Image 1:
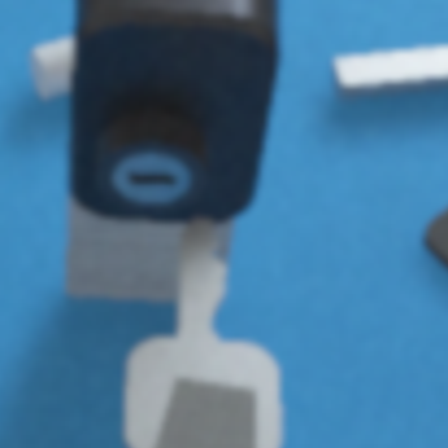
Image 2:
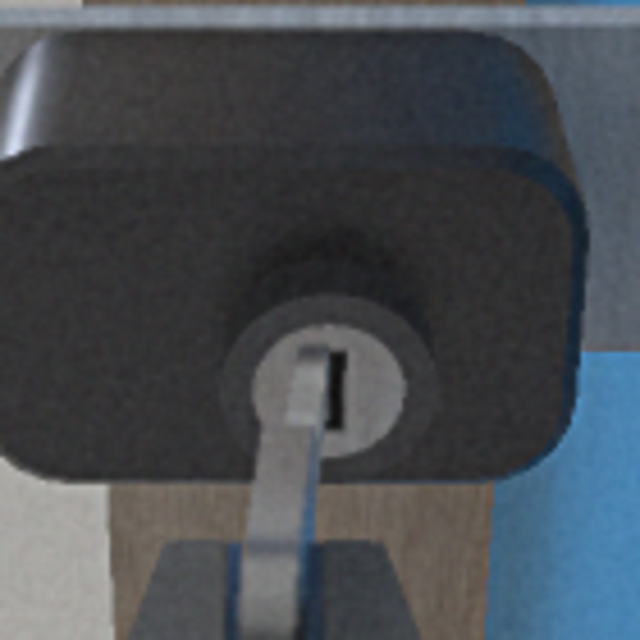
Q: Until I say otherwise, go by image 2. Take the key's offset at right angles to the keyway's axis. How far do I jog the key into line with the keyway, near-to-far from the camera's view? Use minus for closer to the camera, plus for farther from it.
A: +9.6 mm
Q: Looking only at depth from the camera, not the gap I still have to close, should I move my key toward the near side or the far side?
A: Toward the far side.
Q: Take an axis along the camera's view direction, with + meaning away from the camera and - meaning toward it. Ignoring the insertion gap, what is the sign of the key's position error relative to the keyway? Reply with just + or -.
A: -
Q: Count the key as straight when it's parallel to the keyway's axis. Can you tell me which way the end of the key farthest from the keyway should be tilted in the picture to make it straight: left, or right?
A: Right
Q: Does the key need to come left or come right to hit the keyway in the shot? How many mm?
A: Right, 1.2 mm
